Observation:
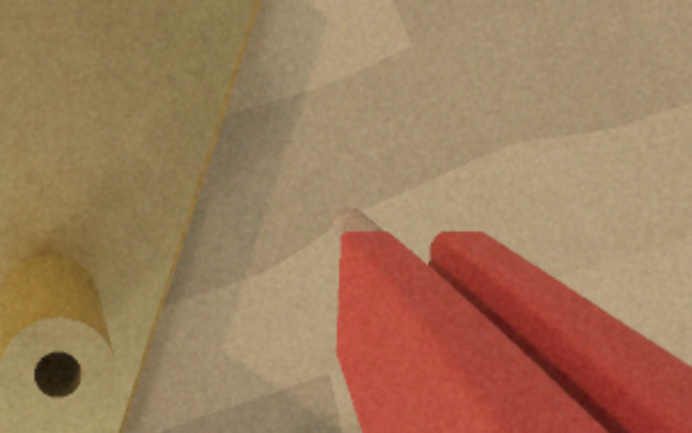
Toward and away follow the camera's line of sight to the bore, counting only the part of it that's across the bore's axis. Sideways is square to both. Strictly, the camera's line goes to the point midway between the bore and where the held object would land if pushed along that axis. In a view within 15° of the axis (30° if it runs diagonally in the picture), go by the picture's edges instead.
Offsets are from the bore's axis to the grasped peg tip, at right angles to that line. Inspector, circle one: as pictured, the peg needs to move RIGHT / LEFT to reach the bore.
Left

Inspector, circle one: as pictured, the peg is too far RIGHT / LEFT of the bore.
Right

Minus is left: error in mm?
41 mm

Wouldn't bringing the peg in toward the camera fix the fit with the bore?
No

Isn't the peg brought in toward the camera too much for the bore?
Yes

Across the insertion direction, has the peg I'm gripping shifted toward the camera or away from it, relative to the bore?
It has shifted toward the camera.
